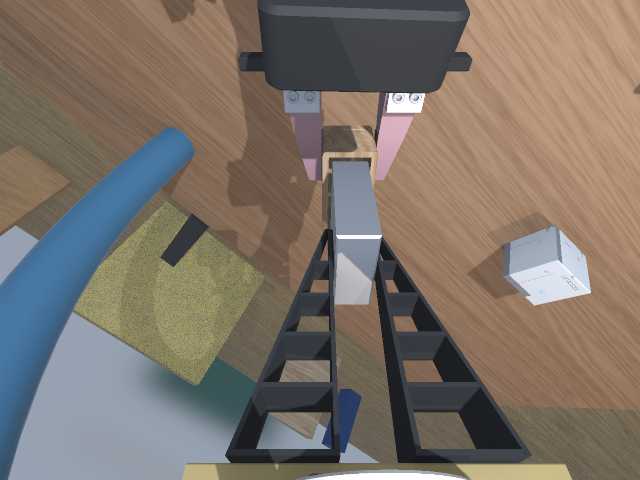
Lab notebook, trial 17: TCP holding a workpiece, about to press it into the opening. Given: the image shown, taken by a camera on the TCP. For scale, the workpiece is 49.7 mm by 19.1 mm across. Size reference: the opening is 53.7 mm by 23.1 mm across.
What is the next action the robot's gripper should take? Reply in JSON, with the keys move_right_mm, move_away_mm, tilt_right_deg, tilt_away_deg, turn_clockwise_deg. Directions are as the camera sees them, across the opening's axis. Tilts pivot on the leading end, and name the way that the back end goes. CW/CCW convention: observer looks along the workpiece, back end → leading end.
{"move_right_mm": 0.0, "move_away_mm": 0.0, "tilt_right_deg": 0, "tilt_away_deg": 0, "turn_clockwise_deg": 0}

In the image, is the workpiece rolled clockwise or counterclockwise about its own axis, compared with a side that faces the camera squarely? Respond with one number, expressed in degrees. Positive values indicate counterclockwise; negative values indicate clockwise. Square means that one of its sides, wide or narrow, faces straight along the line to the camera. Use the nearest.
-8

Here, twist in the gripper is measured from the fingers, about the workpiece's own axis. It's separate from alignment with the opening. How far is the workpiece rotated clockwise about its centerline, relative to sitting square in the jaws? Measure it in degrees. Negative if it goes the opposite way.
0
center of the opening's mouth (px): (347, 197)
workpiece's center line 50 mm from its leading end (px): (353, 260)
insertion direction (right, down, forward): [0.00, -0.70, 0.71]
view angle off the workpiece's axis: 38 degrees

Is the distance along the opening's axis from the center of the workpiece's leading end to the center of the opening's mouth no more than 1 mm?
yes
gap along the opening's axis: 0.1 mm
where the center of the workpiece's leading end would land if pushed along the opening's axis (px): (347, 197)
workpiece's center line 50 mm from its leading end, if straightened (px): (353, 260)
